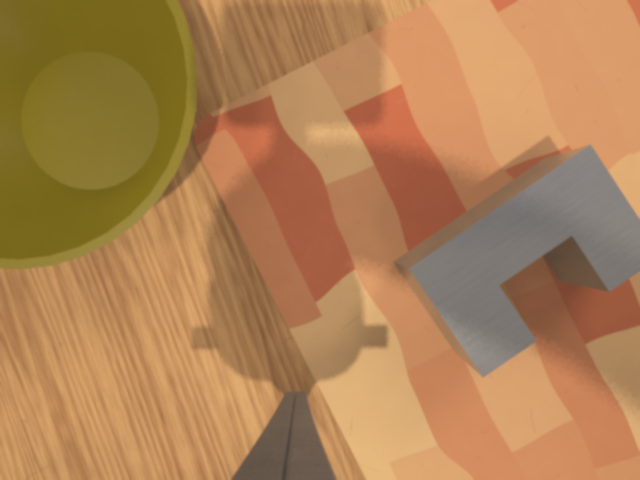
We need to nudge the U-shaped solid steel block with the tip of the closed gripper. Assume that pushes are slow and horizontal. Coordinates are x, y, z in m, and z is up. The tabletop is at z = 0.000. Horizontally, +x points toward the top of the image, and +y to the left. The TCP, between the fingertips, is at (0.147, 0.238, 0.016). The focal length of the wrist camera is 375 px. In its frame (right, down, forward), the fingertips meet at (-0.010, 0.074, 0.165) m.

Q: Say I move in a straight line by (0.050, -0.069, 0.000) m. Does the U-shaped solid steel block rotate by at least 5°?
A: No

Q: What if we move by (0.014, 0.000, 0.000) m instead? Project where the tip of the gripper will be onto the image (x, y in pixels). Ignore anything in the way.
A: (296, 376)

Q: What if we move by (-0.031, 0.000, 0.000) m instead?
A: (296, 477)
